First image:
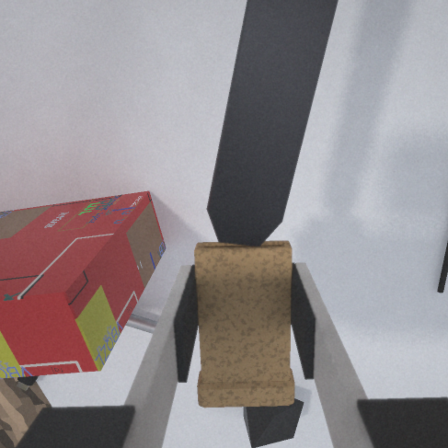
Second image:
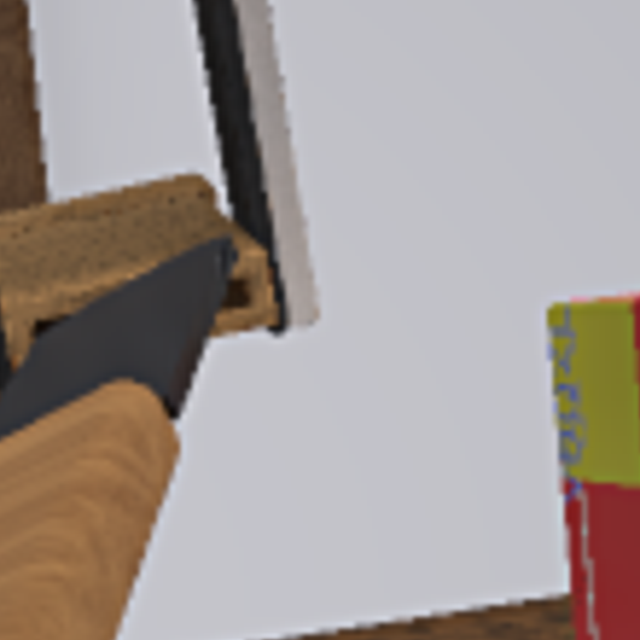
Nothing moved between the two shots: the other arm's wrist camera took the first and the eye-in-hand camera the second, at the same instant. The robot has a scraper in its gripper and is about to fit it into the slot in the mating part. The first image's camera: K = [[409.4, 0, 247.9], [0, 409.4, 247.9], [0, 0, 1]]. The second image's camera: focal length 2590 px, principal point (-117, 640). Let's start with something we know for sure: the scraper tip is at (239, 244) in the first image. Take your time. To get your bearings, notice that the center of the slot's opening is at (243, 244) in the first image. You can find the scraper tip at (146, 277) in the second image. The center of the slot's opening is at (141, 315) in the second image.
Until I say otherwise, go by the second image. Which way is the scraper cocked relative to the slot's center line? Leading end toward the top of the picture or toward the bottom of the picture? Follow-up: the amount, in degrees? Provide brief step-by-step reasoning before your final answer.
Leading end at (146, 277)
50 mm back along its center line: (80, 408)
If it were straight, that would be at (223, 378)
The difference has a component of 32.9 px toward the bottom of the picture
At about 12.24 px/mm, that's 32.9 / 12.24 = 2.7 mm
Its back end leans asin(2.7 / 50) = 3° that way, so its leading end points toward the top of the picture
Final answer: 3 deg up
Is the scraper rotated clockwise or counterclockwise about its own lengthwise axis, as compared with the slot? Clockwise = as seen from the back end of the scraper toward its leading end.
Counterclockwise
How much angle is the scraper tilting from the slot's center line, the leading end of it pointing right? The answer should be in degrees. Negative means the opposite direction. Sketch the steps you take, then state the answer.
Leading end at (146, 277)
50 mm back along its center line: (80, 408)
If it were straight, that would be at (223, 378)
The difference has a component of 139.9 px left
At about 12.4 px/mm, that's 139.9 / 12.4 = 11.3 mm
Its back end leans asin(11.3 / 50) = 13° that way, so its leading end points right
Final answer: +13
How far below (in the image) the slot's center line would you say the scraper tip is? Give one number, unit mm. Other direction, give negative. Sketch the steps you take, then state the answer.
Leading end at (146, 277), slot at (141, 315)
Gap along the axis ≈ 1.5 mm
Pushed straight in, it lands at (144, 275)
Its miss has a component of 40.0 px toward the top of the picture
Scale that way ≈ 10.03 px/mm
Offset = 40.0 / 10.03 = 4.0 mm
Final answer: -4.0
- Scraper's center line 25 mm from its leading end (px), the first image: (260, 150)
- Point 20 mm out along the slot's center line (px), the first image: (241, 172)
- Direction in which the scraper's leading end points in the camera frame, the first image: [-0.22, 0.93, 0.29]
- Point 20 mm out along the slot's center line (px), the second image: (167, 353)
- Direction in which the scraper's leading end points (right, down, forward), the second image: [0.20, -0.34, 0.92]
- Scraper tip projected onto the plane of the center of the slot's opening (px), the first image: (239, 249)
